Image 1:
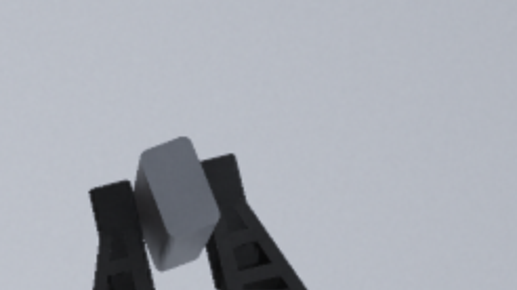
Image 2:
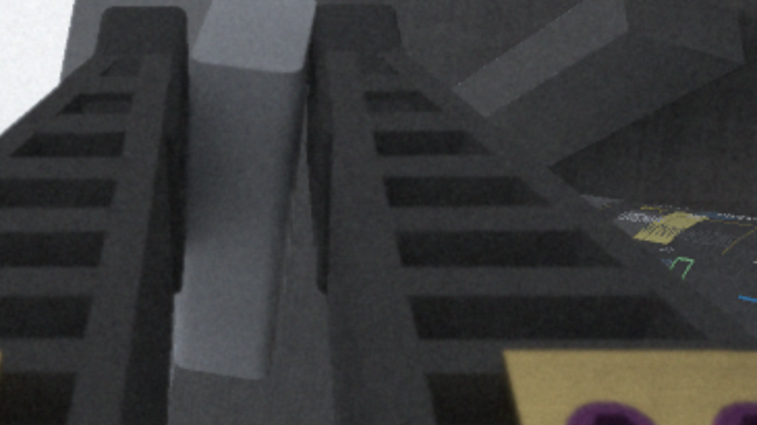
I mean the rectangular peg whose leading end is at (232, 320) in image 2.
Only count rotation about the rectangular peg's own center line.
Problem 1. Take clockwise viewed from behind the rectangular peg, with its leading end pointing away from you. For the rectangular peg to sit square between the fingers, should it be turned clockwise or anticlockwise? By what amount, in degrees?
Anticlockwise, 8 deg
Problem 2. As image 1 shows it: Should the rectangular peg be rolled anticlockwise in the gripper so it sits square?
No
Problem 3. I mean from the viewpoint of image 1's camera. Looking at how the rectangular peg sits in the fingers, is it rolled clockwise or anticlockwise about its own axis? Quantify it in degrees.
Anticlockwise, 8 deg
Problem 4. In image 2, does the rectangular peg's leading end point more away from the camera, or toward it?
Away
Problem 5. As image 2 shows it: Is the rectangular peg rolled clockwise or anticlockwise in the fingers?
Clockwise
